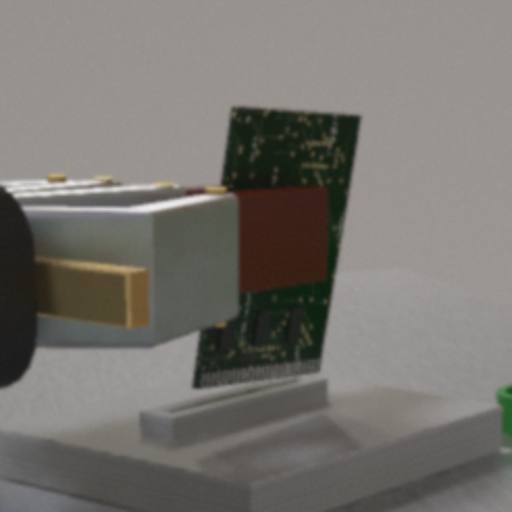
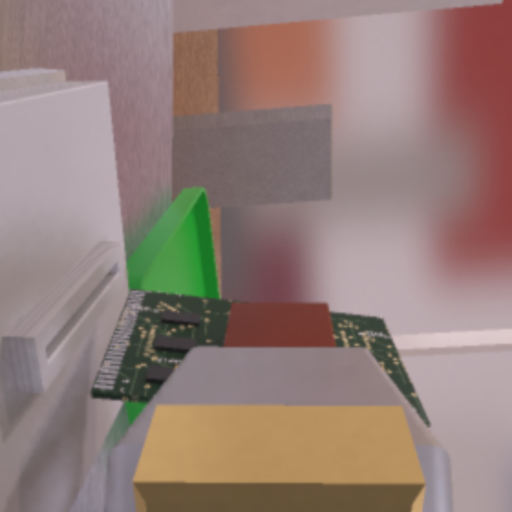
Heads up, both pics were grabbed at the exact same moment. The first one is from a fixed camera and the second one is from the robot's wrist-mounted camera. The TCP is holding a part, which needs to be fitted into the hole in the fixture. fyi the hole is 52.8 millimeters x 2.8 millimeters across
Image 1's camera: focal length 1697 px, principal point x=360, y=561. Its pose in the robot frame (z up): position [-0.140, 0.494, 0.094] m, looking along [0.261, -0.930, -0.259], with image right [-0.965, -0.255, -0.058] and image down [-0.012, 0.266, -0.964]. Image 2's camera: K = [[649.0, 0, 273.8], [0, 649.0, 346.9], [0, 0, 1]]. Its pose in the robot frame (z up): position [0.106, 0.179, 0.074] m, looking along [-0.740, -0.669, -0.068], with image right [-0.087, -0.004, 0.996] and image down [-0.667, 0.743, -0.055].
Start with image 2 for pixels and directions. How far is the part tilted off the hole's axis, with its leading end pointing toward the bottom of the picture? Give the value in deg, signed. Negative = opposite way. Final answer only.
-5.4

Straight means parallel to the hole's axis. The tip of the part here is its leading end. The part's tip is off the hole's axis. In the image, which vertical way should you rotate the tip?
Down

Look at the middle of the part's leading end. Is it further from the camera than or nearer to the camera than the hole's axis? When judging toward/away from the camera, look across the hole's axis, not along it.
further

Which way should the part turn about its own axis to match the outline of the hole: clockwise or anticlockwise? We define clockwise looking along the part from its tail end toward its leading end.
clockwise

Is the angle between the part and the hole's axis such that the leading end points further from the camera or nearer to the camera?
nearer

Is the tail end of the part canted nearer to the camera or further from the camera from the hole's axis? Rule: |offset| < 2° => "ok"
further
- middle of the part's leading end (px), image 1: x=258, y=380
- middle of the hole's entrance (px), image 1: x=237, y=394
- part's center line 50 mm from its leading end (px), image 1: x=288, y=187
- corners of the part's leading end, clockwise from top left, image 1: x=193, y=388, x=313, y=371, x=318, y=373, x=198, y=389
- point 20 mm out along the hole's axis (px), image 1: x=236, y=318
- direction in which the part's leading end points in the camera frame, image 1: [-0.17, 0.93, 0.32]
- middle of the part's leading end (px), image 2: x=113, y=335
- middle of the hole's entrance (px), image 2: x=89, y=304
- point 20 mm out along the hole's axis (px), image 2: x=177, y=305
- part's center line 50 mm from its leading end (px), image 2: x=326, y=357
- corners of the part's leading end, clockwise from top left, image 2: x=130, y=289, x=130, y=295, x=90, y=396, x=90, y=389
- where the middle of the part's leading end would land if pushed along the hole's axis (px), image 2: x=92, y=334
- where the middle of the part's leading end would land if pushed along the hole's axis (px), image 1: x=258, y=398
